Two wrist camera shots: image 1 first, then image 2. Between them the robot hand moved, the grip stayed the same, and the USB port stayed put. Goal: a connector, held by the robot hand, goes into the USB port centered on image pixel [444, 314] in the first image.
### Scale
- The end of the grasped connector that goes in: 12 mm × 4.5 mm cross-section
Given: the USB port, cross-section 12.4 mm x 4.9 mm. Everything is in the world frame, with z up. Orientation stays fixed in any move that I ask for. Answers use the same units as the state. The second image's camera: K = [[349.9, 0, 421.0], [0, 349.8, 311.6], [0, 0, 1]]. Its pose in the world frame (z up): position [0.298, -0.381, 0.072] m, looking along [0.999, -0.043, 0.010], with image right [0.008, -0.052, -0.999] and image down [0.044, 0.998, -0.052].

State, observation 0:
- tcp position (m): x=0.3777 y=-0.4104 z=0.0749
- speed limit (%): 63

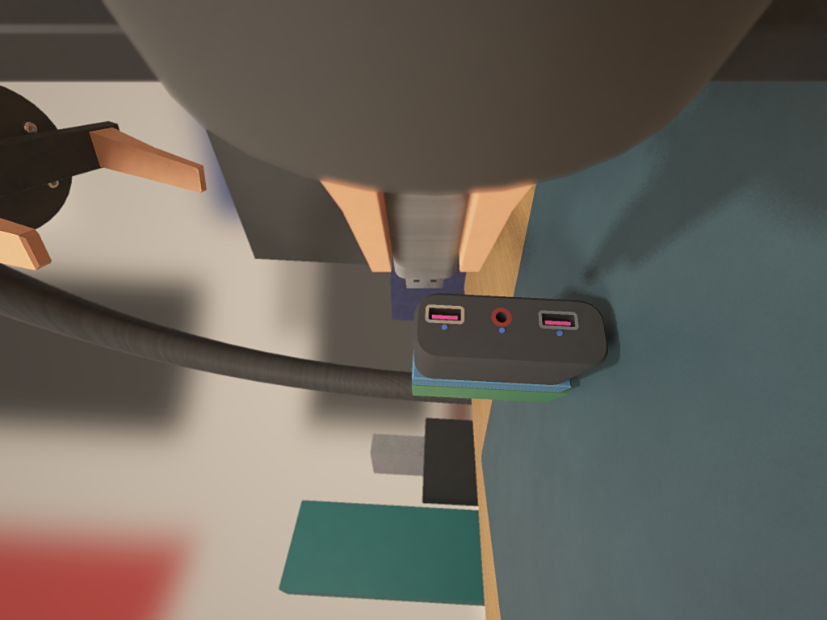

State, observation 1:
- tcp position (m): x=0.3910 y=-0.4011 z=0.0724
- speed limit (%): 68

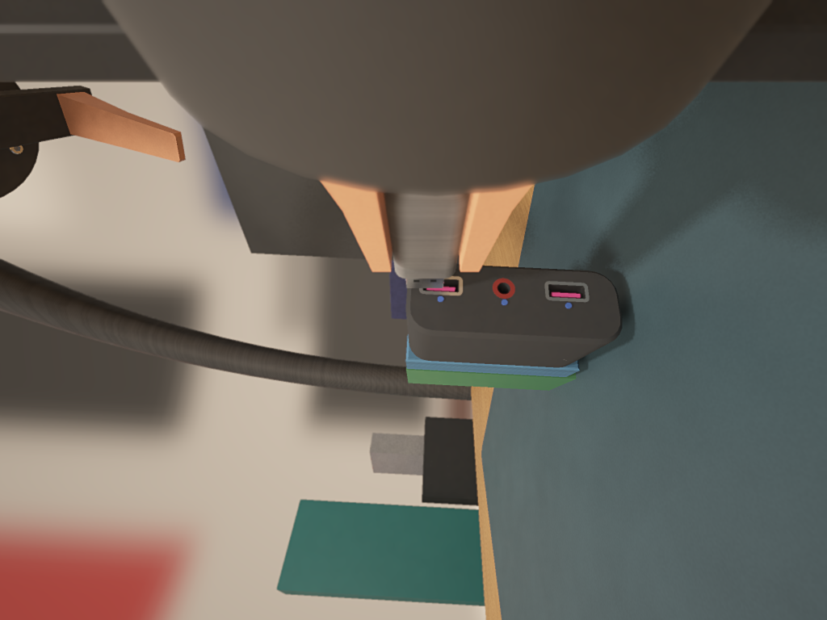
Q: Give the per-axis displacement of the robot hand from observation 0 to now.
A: x=0.0133 y=0.0093 z=-0.0025
